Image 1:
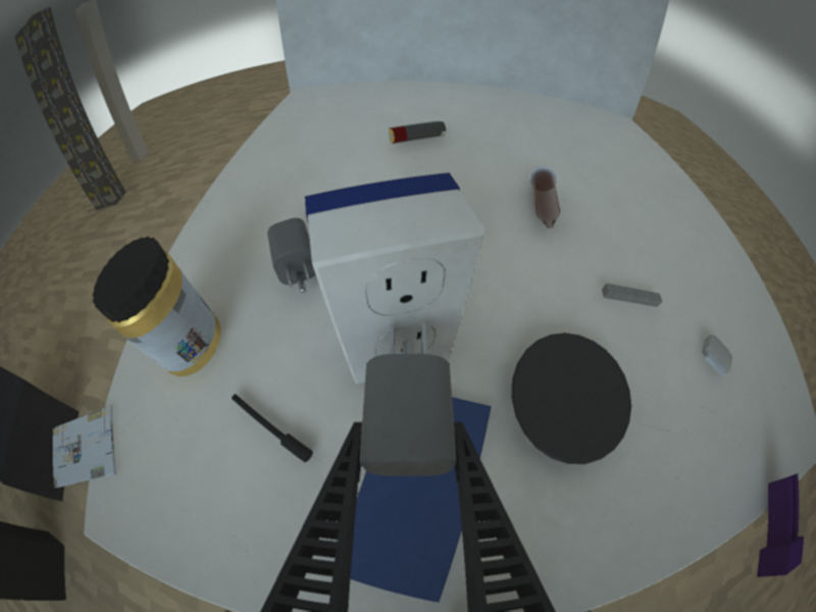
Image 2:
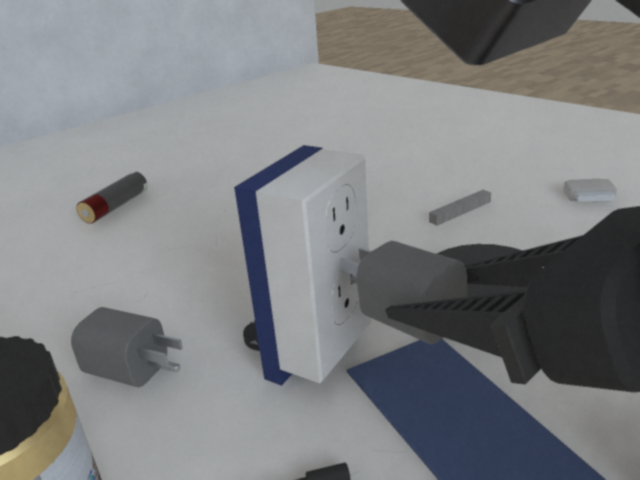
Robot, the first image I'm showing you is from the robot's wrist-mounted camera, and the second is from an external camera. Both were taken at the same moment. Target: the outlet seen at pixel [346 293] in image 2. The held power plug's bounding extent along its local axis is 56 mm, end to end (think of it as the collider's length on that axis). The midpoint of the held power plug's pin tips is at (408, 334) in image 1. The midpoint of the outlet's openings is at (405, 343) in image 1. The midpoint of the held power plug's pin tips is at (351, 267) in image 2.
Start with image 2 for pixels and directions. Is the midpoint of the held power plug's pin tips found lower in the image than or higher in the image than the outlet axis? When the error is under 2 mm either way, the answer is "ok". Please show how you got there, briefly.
Leading end at (351, 267), outlet at (346, 293)
Gap along the axis ≈ 4.2 mm
Pushed straight in, it lands at (344, 265)
Its miss has a component of 26.5 px up in the image
Scale that way ≈ 2.0 px/mm
Offset = 26.5 / 2.0 = 13.2 mm
=> Higher
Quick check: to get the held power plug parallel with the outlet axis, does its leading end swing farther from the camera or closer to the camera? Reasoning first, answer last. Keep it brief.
If it were straight, the held power plug would be seen about 65° from end-on
It's seen about 50° from end-on
Its rear end leans 65 - 50 = 15° closer to the camera, so its leading end points farther from the camera
=> Closer
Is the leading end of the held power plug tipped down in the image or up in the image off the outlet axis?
Up
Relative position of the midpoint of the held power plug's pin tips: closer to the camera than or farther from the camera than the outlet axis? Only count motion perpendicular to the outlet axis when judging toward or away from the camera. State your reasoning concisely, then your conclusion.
Image 2: leading end at (351, 267), outlet at (346, 293)
Image 1: leading end at (408, 334), outlet at (405, 343)
Let g be the gap along the axis, d the offset away from image 2's camera, and s the offset downward in image 2
s ≈ -13.3 mm
In image 2 it looks -0.7 mm out along the axis: 0.9 g + 0.43 d + 0.01 s = -0.7
In image 1 it looks 2.1 mm across the axis (right is positive): 0.71 d - 0.7 s = 2.1
Solving: g = 4.2 mm, d = -10.2 mm
=> Closer
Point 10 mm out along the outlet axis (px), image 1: (411, 362)
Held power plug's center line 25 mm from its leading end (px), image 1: (408, 388)
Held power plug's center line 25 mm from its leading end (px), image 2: (390, 282)
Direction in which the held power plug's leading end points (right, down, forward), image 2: [-0.68, -0.24, 0.70]
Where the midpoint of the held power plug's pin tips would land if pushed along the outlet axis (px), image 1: (405, 326)
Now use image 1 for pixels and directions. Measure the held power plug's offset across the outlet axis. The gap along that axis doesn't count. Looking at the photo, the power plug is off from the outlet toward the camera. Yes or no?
Yes
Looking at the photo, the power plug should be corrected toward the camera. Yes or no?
No
